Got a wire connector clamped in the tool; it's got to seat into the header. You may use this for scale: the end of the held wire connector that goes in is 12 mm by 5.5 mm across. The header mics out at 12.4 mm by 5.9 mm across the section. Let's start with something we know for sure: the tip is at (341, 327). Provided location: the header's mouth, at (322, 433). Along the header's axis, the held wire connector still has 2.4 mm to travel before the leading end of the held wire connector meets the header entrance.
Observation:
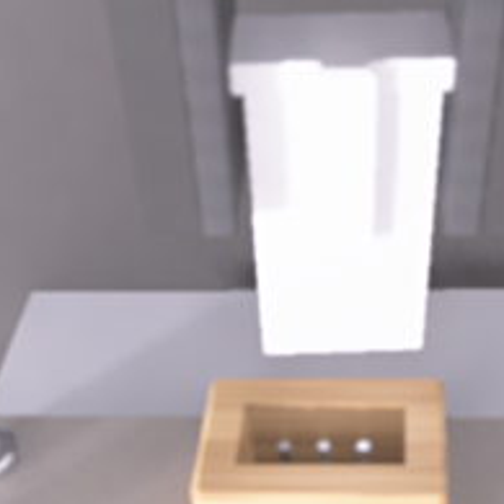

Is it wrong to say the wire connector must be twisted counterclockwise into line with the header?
Yes

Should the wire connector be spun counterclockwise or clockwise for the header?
Clockwise

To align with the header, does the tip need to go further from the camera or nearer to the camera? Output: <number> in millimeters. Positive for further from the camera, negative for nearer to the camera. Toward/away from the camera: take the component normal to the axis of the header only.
-8.6

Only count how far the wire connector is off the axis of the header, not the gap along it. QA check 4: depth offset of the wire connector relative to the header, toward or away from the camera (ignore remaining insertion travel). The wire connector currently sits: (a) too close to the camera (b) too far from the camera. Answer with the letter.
b

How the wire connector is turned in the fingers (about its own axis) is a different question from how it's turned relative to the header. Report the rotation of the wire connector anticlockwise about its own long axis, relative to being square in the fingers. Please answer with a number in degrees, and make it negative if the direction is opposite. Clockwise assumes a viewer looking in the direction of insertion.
3

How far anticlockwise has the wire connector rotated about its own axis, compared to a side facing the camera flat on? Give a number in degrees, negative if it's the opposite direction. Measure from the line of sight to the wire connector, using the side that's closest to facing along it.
3

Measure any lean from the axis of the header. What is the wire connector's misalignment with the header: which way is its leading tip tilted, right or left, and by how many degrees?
Left, 3 degrees

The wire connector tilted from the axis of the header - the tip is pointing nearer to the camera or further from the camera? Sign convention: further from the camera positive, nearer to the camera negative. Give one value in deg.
1
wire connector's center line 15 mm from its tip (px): (341, 174)
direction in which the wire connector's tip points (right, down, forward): [0.00, 0.72, 0.70]
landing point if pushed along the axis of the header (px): (342, 349)
